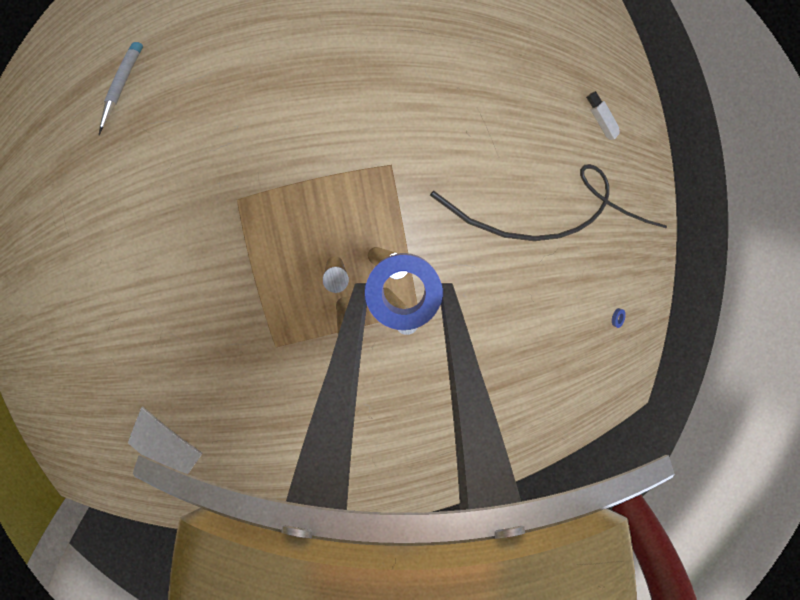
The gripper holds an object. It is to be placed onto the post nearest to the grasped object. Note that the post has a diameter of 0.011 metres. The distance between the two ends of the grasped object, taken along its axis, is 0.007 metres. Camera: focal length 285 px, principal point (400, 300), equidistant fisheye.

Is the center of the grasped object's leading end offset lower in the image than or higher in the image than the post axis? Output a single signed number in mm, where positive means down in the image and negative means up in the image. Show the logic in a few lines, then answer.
Leading end at (403, 289), post at (396, 265)
Gap along the axis ≈ 30.1 mm
Pushed straight on, it lands at (387, 275)
Its miss has a component of 9.6 px down in the image
Scale that way ≈ 2.28 px/mm
Offset = 9.6 / 2.28 = 4.2 mm
So: 4.2
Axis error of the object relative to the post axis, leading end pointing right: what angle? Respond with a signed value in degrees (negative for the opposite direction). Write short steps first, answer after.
Leading end at (403, 289)
10 mm back along its center line: (403, 296)
If it were straight, that would be at (411, 295)
The difference has a component of 7.8 px left
At about 3.24 px/mm, that's 7.8 / 3.24 = 2.4 mm
Its rear end leans asin(2.4 / 10) = 14° that way, so its leading end points right
So: 14
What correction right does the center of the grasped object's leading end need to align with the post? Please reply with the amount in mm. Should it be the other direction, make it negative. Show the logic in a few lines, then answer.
Leading end at (403, 289), post at (396, 265)
Gap along the axis ≈ 30.1 mm
Pushed straight on, it lands at (387, 275)
Its miss has a component of 9.8 px left
Scale that way ≈ 2.26 px/mm
Offset = 9.8 / 2.26 = 4.3 mm
So: 4.3
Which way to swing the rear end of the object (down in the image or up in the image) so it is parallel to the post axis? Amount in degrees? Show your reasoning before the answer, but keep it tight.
Leading end at (403, 289)
10 mm back along its center line: (403, 296)
If it were straight, that would be at (411, 295)
The difference has a component of 0.8 px down in the image
At about 3.26 px/mm, that's 0.8 / 3.26 = 0.2 mm
Its rear end leans asin(0.2 / 10) = 1° that way, so its leading end points up in the image
So: 1° up
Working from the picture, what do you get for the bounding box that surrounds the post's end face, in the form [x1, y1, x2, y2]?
[384, 253, 409, 278]
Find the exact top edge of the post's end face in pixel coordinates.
(396, 253)
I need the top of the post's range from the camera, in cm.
12.4 cm
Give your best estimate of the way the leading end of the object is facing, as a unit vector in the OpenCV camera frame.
[0.01, -0.26, 0.97]
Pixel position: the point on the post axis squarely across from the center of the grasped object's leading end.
(416, 276)
